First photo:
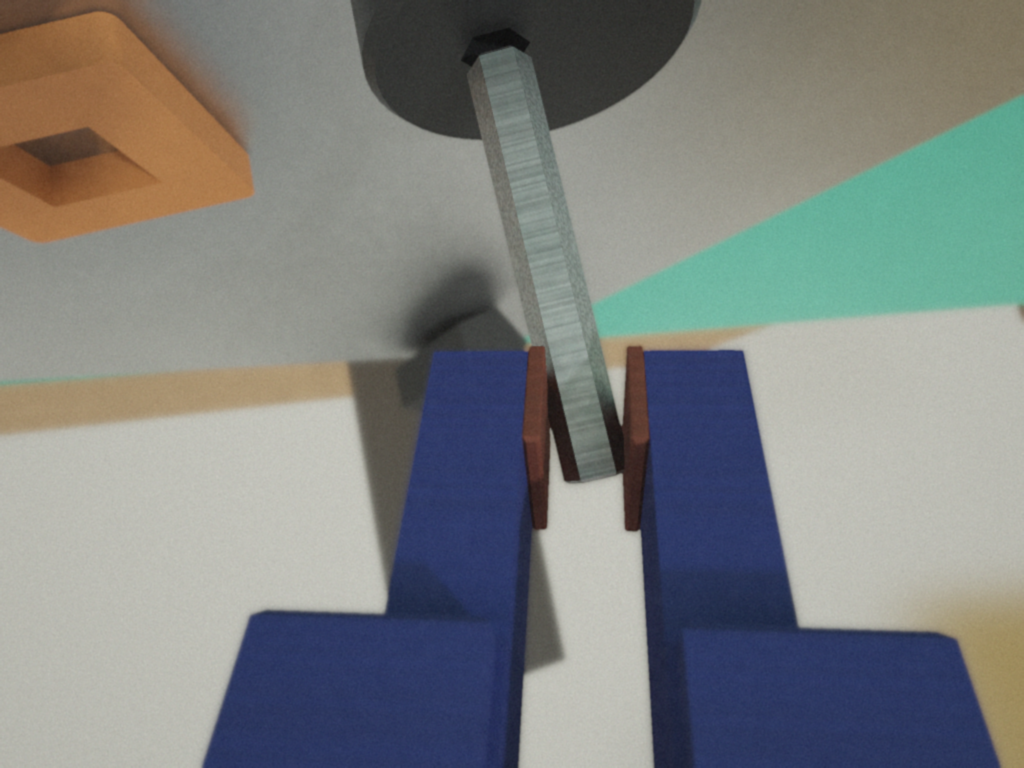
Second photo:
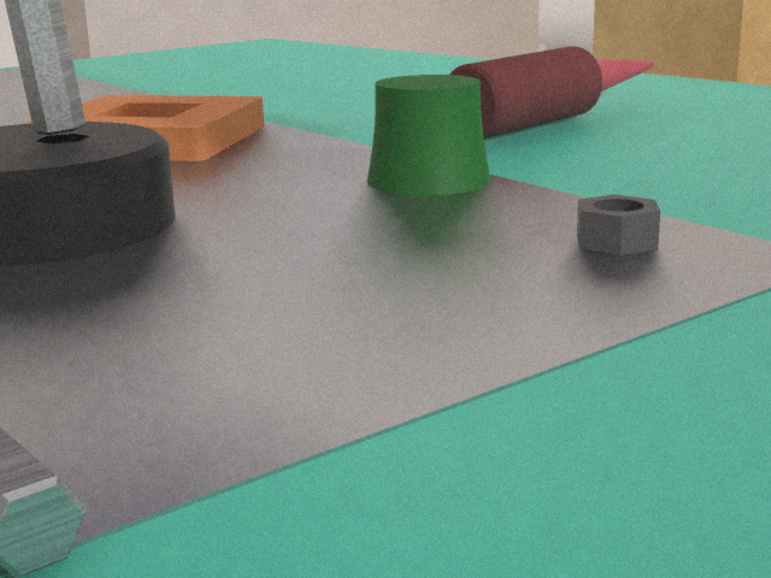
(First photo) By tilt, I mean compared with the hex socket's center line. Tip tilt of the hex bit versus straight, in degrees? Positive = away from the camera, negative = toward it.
-5°

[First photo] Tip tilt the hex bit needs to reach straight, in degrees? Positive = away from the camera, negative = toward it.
+5°
